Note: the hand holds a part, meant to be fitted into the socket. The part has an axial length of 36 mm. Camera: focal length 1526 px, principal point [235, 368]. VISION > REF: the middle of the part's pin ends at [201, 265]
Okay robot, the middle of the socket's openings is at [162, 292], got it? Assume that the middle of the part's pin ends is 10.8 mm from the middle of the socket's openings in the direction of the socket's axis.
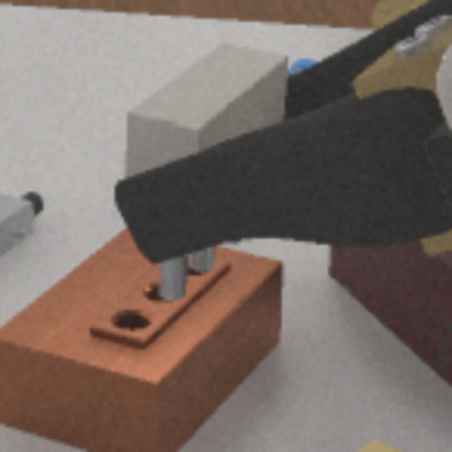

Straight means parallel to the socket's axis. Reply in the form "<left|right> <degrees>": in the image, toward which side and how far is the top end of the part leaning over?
right 3

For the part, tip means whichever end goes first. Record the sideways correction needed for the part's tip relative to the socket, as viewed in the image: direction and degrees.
Right, 3°

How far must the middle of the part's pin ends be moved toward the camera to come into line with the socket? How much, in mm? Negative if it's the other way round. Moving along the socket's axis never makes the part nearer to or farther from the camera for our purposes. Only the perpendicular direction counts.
-9

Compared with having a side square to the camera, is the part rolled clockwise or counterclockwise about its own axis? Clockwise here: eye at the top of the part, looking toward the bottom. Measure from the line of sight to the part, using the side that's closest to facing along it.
Clockwise
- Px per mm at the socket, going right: 5.2
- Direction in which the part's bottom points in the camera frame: [-0.06, 0.84, 0.55]
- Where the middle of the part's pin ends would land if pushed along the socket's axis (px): [201, 316]
